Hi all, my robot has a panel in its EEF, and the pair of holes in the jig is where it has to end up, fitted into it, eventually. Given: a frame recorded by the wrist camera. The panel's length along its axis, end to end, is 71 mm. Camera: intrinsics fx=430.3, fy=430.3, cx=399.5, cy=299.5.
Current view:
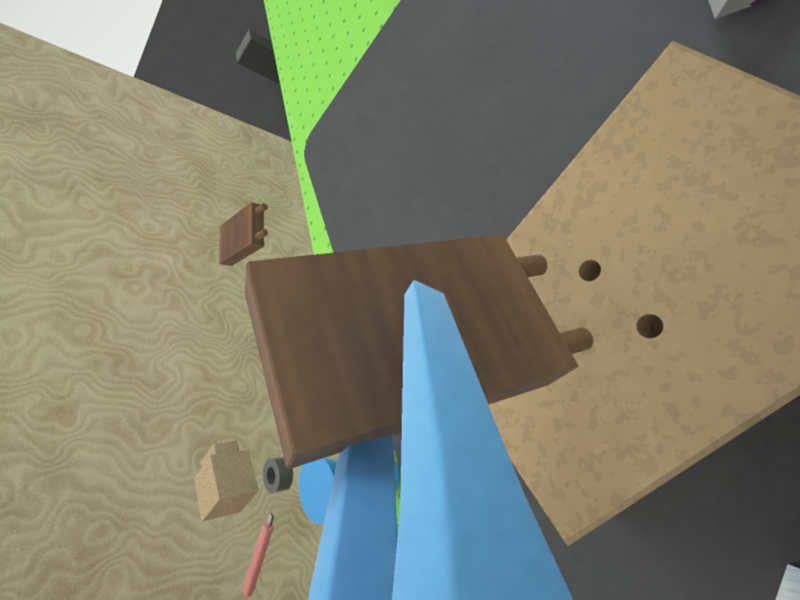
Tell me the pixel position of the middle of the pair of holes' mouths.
(618, 296)
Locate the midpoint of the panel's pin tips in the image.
(562, 299)
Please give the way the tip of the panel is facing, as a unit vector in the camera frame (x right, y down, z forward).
[0.89, -0.15, 0.44]
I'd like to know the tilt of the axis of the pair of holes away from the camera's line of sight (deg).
20°
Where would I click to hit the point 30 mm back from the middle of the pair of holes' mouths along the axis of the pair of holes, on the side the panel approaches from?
(568, 281)
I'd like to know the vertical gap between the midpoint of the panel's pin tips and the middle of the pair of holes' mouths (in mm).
18.2 mm
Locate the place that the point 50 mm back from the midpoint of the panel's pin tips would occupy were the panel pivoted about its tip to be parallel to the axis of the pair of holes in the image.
(425, 267)
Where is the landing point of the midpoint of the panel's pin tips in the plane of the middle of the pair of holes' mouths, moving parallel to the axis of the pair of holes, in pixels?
(592, 306)
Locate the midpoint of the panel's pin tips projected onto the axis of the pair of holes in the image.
(590, 288)
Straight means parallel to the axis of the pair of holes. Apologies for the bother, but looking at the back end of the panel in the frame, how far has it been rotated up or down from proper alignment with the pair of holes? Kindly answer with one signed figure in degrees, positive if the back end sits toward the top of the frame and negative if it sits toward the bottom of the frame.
-19°
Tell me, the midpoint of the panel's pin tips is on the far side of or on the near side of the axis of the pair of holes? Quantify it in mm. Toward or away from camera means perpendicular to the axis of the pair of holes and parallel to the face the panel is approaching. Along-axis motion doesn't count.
far side, 5.6 mm
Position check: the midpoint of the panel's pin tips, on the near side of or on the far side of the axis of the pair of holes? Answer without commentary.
far side
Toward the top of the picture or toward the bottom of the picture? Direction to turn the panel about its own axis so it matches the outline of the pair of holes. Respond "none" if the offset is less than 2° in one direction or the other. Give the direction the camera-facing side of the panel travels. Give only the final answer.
up
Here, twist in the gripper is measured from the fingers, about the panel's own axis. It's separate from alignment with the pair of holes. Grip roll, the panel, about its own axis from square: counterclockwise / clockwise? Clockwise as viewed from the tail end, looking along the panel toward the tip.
clockwise
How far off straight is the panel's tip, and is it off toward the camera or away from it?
14°, toward the camera
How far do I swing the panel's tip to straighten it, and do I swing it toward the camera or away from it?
14°, away from the camera
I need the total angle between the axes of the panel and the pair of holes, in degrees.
23°
